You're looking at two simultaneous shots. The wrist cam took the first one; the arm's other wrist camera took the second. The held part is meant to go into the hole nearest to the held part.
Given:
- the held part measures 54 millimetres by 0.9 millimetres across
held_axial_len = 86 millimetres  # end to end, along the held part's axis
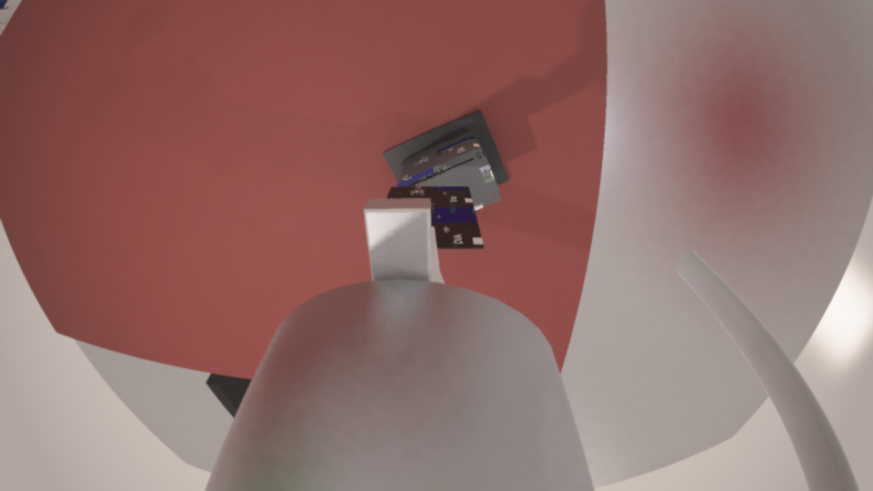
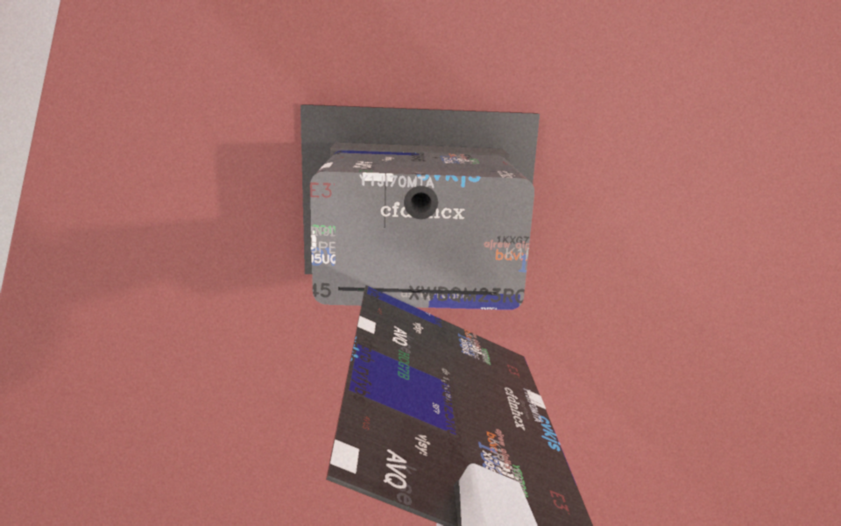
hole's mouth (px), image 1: (440, 172)
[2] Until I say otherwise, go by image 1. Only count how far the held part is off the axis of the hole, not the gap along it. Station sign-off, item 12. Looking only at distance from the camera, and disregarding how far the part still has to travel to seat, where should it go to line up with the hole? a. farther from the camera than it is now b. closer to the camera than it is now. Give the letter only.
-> b
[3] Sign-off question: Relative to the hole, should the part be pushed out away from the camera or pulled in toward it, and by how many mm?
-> In toward the camera, 3.5 mm
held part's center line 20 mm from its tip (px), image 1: (429, 197)
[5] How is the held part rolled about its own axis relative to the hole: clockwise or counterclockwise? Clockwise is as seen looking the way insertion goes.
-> clockwise
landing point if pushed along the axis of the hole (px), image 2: (441, 292)
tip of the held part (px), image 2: (446, 322)
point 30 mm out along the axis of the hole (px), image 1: (441, 184)
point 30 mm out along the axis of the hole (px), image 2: (419, 327)
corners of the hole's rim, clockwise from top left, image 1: (409, 185), (472, 158), (473, 159), (410, 186)
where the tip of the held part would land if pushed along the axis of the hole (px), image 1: (430, 176)
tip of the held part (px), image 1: (429, 186)
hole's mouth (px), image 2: (417, 291)
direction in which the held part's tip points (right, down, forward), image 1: [0.01, -0.49, 0.87]
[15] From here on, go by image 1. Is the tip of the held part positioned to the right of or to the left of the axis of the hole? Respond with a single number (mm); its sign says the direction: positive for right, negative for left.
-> -7.6
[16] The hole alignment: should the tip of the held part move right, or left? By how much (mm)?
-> right, 7.6 mm
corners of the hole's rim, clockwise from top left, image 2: (340, 286), (493, 291), (493, 295), (340, 290)
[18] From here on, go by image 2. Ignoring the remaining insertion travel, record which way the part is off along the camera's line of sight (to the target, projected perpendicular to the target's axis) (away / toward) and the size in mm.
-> Away, 1.4 mm
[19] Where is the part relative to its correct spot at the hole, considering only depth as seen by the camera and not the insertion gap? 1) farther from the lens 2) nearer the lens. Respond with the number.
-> 1
